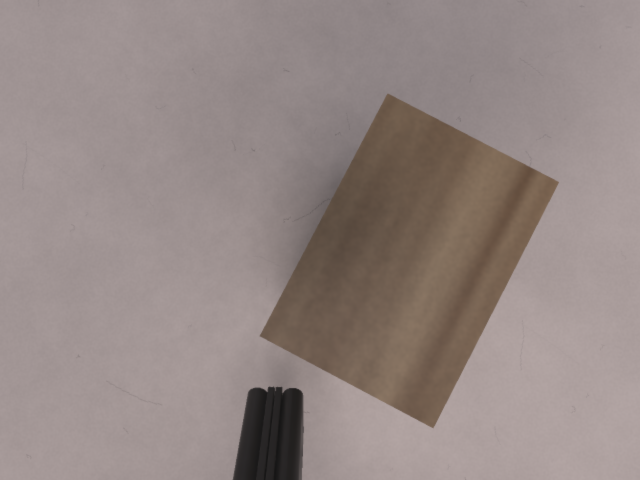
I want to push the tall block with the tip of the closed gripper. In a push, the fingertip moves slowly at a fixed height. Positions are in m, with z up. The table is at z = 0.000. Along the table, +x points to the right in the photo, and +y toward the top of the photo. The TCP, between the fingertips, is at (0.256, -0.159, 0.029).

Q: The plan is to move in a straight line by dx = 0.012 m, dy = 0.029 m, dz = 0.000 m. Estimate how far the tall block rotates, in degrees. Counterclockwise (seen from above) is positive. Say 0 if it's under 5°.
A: -15

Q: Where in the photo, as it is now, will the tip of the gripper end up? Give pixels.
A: (330, 282)
